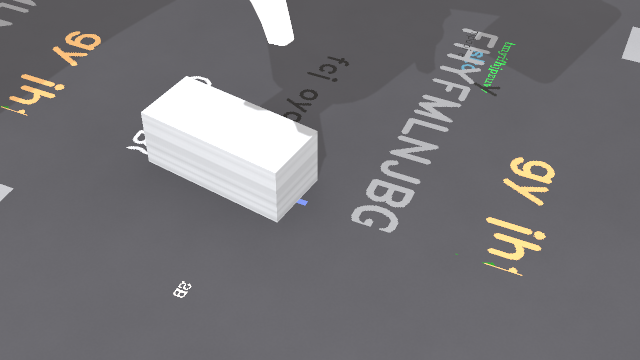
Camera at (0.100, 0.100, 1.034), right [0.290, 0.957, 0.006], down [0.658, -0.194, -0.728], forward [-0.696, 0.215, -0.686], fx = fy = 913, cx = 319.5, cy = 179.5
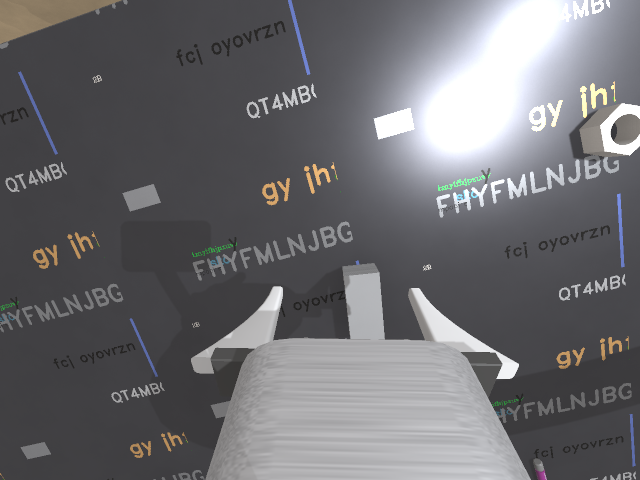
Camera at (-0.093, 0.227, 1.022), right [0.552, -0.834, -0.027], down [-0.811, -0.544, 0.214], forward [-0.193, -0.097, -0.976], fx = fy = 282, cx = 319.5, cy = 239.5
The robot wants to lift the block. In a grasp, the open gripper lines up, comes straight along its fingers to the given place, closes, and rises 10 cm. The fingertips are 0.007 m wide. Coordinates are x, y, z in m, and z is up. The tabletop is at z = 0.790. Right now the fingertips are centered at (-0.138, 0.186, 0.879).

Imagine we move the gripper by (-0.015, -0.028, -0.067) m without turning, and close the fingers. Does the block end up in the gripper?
Yes

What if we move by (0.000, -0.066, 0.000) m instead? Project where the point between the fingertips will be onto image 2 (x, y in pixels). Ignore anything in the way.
(441, 353)

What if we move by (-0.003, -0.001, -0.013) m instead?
(343, 287)
